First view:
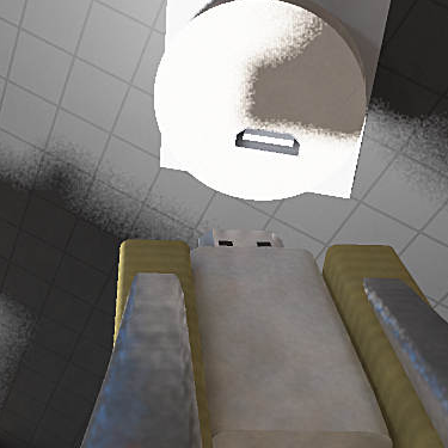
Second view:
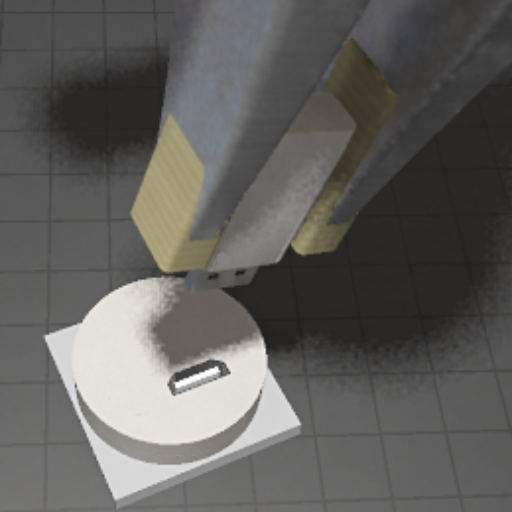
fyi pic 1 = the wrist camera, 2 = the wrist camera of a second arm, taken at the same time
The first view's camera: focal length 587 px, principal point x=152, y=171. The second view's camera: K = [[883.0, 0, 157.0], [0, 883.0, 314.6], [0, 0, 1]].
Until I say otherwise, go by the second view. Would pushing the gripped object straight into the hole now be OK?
Not yet. Tilt the gripped object's rear end 16° left and 9° toward the camera, pivoting on its leading end. Shift the gripped object 2 mm left and 1 mm away from the camera. Then push it straight in.
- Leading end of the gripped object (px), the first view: x=239, y=240
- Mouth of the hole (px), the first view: x=267, y=141
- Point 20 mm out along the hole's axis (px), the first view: x=253, y=179
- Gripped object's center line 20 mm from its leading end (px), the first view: x=260, y=321
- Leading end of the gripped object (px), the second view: x=214, y=280
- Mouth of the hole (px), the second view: x=197, y=375
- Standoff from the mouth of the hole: 40 mm
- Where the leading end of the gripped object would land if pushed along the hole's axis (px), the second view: x=204, y=380
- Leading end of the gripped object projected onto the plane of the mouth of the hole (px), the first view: x=271, y=149
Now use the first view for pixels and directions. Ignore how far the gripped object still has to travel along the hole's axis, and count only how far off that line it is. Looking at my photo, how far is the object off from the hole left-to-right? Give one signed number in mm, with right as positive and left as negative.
+1 mm
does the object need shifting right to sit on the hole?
no
